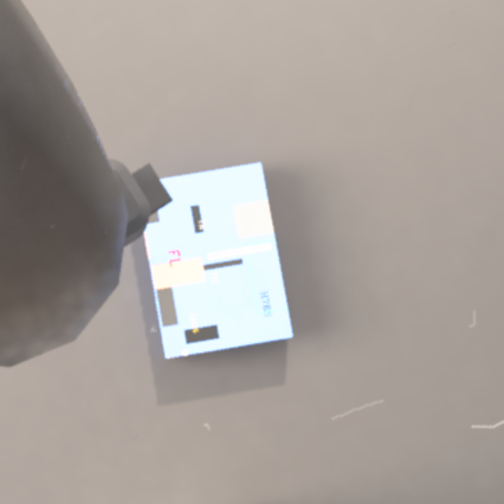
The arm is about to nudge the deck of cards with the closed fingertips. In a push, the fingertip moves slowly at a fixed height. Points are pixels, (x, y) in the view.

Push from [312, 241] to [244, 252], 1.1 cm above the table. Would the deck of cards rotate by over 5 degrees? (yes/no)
no
